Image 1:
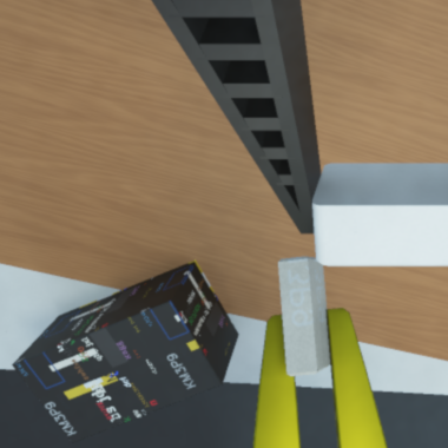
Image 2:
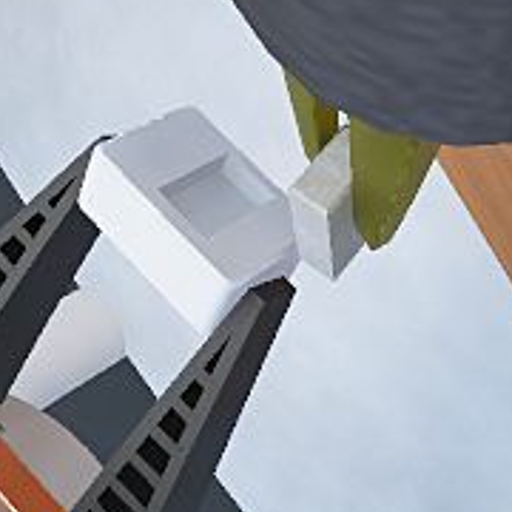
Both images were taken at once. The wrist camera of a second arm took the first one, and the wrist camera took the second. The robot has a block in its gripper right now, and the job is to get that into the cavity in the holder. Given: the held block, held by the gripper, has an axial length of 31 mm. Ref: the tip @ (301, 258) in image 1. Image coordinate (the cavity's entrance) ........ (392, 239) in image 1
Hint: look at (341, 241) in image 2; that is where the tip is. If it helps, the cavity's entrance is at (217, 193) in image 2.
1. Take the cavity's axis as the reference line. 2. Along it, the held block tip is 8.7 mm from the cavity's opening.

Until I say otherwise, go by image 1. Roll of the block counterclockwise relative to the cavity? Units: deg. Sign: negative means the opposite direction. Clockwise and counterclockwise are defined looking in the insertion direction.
6

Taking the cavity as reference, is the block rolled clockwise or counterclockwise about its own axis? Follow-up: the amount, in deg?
6° counterclockwise

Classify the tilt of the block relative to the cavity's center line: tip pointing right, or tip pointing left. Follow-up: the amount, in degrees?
3° left

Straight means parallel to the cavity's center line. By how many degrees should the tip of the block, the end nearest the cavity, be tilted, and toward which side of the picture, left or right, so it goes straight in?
3° to the right

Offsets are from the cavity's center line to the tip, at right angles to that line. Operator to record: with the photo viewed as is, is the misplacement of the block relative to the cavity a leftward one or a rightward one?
Leftward

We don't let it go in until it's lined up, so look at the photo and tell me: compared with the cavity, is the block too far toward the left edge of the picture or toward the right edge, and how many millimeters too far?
Toward the left edge, 25 mm

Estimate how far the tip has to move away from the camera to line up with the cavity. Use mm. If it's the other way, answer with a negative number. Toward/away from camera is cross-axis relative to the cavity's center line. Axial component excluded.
-8

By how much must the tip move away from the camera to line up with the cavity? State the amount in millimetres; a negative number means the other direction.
-8

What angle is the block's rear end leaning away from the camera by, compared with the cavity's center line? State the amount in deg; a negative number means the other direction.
-32

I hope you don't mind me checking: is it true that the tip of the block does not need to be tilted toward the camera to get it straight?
No

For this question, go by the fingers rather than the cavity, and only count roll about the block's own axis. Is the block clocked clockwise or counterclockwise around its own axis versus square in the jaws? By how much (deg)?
21° counterclockwise

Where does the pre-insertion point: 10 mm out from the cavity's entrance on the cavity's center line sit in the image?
(392, 272)

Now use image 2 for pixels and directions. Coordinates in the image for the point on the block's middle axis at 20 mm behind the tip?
(338, 196)

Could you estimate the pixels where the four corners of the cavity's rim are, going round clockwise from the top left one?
(156, 189), (229, 152), (275, 197), (205, 238)

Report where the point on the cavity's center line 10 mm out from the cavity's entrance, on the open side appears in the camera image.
(234, 158)

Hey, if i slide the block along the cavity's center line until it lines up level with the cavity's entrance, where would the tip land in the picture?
(323, 269)

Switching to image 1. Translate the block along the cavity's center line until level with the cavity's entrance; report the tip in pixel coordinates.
(298, 230)
